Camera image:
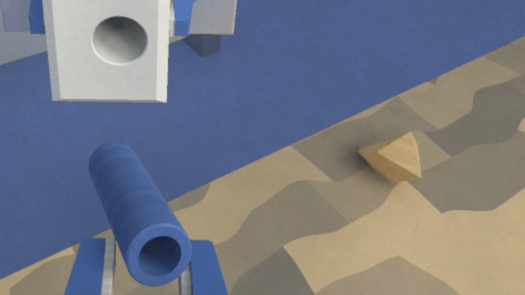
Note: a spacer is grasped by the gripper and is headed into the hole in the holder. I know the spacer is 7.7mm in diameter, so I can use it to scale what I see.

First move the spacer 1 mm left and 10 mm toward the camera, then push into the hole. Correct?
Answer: No. Tilt the spacer's back end 14° left and 21° away from the camera, pivoting on its tip. Then make that move, and guide it straight in.
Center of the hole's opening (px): (119, 41)
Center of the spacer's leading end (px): (112, 164)
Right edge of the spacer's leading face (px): (136, 164)
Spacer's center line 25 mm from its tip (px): (157, 252)
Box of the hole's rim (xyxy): [92, 17, 146, 64]
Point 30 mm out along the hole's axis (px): (107, 152)
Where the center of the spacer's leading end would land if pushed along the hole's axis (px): (120, 84)
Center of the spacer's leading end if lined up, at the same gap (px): (111, 116)
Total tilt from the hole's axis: 25°
